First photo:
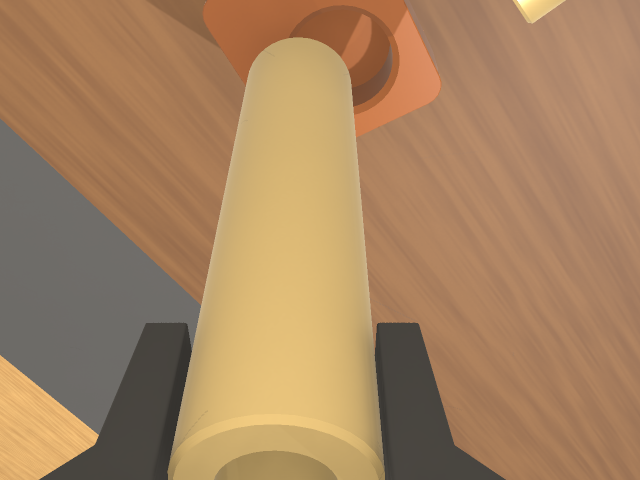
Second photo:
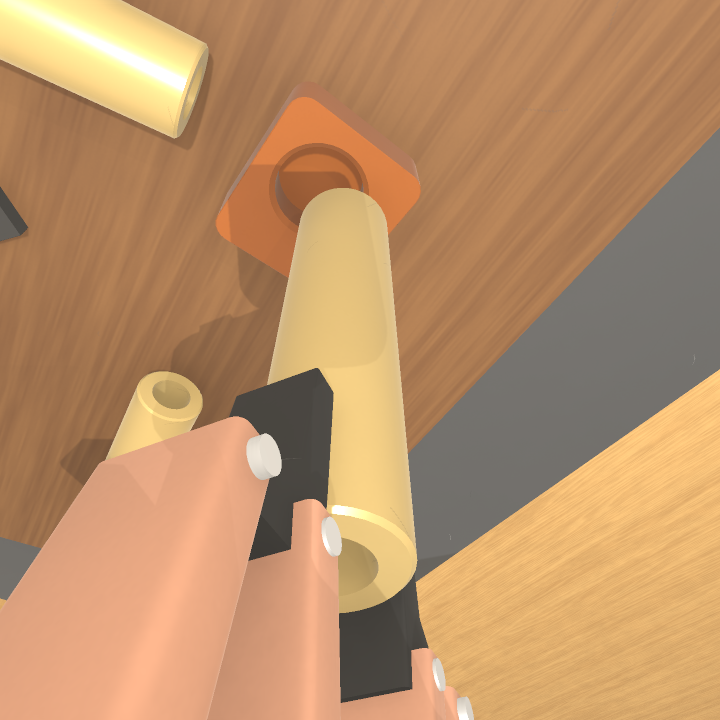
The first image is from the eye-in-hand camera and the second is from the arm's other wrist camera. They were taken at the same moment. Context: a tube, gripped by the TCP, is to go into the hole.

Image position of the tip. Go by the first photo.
[299, 88]

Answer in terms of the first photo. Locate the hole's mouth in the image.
[341, 63]

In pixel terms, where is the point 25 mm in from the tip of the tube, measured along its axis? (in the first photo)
[296, 132]

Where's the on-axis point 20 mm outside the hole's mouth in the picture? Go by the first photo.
[340, 94]

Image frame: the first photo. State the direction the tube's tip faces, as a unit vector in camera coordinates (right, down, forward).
[0.00, -0.61, 0.80]

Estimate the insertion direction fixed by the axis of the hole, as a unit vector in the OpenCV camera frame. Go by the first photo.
[0.03, -0.61, 0.80]

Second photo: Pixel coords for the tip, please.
[343, 230]

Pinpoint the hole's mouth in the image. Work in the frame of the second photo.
[319, 193]

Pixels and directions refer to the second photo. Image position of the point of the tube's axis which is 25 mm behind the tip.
[341, 267]

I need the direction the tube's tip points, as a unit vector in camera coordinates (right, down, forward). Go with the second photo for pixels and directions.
[0.00, -0.61, 0.80]

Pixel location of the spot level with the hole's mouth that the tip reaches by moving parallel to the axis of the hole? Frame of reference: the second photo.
[343, 219]

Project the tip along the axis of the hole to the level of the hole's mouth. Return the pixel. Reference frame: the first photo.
[300, 75]

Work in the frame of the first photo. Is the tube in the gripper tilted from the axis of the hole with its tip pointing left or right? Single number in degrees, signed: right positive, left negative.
-2

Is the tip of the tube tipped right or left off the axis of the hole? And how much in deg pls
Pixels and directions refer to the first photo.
2 degrees left

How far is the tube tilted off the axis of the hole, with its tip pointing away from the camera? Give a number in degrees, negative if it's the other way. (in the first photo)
0

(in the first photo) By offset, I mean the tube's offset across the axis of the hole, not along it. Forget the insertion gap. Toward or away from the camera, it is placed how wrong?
Too far away from the camera

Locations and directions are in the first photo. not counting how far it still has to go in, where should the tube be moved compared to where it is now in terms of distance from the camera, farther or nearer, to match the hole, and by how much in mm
nearer, 4.2 mm
